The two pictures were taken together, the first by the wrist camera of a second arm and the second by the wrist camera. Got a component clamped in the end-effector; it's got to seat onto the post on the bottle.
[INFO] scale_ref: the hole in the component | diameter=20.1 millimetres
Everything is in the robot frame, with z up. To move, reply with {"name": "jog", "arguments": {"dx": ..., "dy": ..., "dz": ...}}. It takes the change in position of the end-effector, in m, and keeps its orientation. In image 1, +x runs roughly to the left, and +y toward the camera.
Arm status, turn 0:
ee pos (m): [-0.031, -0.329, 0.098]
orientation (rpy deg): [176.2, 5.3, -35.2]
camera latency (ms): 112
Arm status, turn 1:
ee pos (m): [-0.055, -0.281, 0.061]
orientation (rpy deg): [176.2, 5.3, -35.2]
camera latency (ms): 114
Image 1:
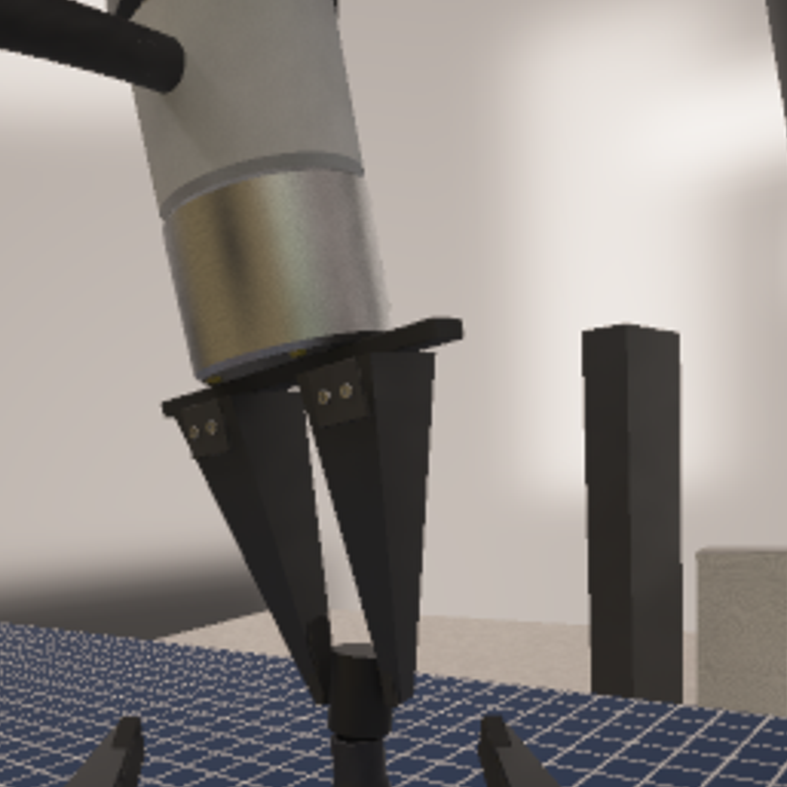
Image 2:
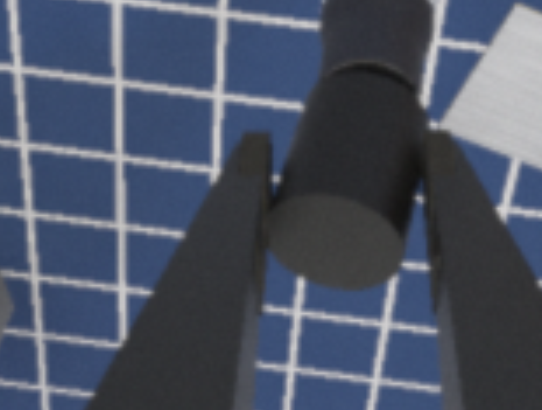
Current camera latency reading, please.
114 ms

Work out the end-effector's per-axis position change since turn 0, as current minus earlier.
[-0.024, 0.048, -0.037]
